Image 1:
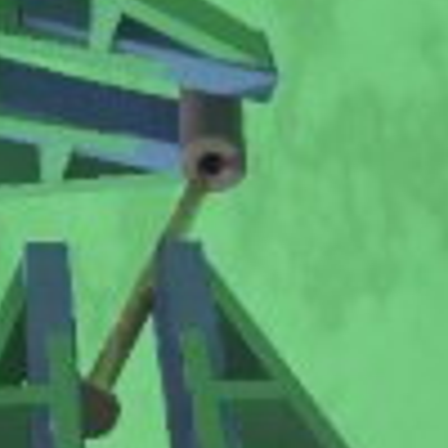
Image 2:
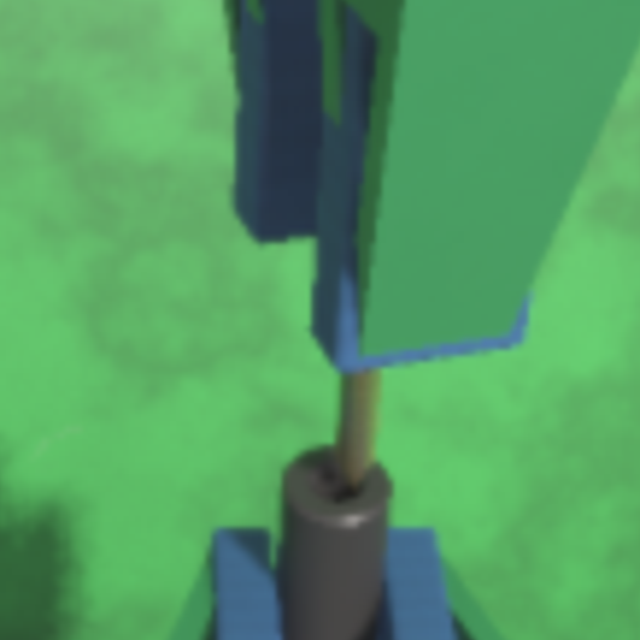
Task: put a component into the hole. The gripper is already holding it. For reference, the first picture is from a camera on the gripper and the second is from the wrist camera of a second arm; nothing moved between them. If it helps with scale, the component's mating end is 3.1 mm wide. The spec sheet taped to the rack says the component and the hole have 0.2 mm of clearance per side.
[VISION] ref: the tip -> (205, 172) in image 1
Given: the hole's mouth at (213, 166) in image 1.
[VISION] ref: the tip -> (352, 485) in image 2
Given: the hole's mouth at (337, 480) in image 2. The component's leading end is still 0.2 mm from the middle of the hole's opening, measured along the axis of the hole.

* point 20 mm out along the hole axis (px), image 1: (216, 256)
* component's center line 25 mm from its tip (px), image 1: (160, 263)
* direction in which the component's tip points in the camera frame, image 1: [0.34, -0.48, 0.81]
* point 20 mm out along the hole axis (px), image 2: (352, 281)
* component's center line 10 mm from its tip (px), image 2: (357, 416)
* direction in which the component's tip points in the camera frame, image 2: [0.04, 0.48, 0.88]
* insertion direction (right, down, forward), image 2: [0.00, 0.69, 0.73]
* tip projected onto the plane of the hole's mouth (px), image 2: (352, 487)
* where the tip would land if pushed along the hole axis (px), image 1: (205, 171)

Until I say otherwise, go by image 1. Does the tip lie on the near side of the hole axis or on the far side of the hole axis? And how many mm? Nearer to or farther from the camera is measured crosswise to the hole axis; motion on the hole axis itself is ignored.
0.8 mm to the far side

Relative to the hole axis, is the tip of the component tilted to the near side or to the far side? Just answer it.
far side

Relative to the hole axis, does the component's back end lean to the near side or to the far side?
near side

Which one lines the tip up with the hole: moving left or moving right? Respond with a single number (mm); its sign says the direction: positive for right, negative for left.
1.1

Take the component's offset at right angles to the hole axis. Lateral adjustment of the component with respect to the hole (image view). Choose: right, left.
Right

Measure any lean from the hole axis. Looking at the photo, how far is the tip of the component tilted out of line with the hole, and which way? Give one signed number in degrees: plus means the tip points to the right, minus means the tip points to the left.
13°

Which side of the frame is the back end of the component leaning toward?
Left

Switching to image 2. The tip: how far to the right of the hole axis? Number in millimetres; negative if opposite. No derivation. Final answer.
1.2
